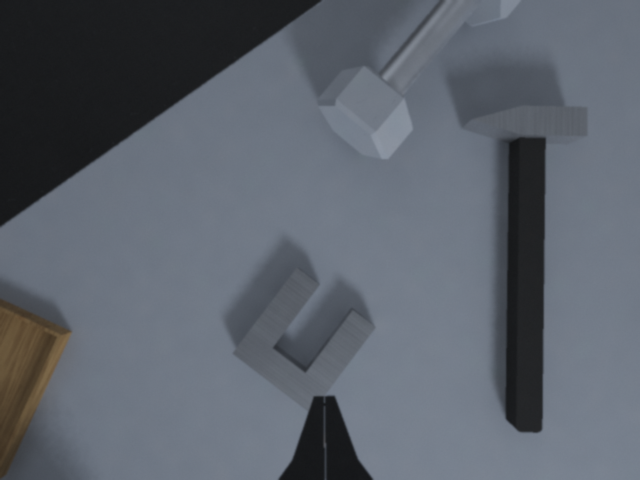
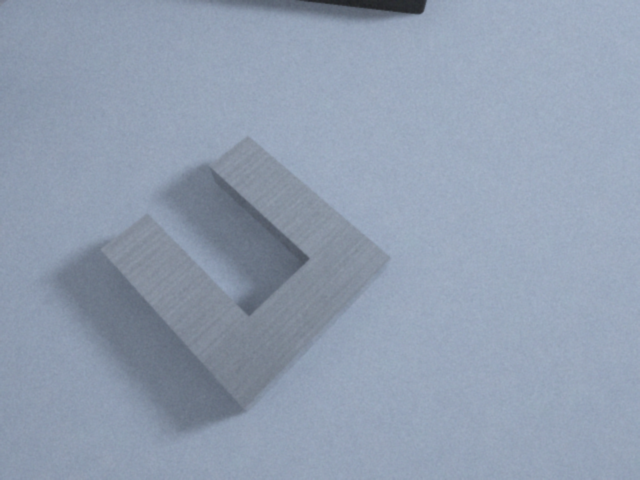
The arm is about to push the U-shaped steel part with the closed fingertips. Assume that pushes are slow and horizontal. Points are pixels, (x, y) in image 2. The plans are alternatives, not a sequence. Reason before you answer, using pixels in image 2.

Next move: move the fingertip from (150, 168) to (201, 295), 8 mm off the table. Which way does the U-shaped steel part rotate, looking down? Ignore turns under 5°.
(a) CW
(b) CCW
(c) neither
Center of mass: (256, 267)
Looking along the push, its line passes 23 mm right of the center of mass.
Pushing on the right turns it counterclockwise.
Answer: b

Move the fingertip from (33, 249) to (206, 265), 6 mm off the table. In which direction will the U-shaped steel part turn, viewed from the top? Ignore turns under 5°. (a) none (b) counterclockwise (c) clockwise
Center of mass: (256, 267)
Looking along the push, its line passes 1 mm right of the center of mass.
That leaves almost no lever to turn it.
Answer: a

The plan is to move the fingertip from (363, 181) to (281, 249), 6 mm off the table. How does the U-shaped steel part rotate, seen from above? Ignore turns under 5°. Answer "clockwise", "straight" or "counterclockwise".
Center of mass: (256, 267)
The line of the push goes through the center of mass.
That leaves almost no lever to turn it.
Answer: straight

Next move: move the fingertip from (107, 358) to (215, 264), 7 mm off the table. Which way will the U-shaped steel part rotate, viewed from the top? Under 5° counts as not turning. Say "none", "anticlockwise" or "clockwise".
Center of mass: (256, 267)
Looking along the push, its line passes 12 mm left of the center of mass.
Pushing on the left turns it clockwise.
Answer: clockwise

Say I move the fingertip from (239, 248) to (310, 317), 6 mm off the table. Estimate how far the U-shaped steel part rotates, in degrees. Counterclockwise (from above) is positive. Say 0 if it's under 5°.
Center of mass: (256, 267)
Looking along the push, its line passes 1 mm left of the center of mass.
That leaves almost no lever to turn it.
Answer: 0

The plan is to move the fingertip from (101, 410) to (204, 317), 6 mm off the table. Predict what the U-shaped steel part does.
Center of mass: (256, 267)
The line of the push goes through the center of mass.
That leaves almost no lever to turn it.
Answer: It slides along with almost no turn.

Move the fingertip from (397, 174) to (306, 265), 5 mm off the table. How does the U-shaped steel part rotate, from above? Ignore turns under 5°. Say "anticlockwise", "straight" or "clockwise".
Center of mass: (256, 267)
Looking along the push, its line passes 13 mm left of the center of mass.
Pushing on the left turns it clockwise.
Answer: clockwise

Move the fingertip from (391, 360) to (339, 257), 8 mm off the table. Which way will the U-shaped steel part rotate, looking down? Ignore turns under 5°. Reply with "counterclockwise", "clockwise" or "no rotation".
Center of mass: (256, 267)
Looking along the push, its line passes 31 mm right of the center of mass.
Pushing on the right turns it counterclockwise.
Answer: counterclockwise
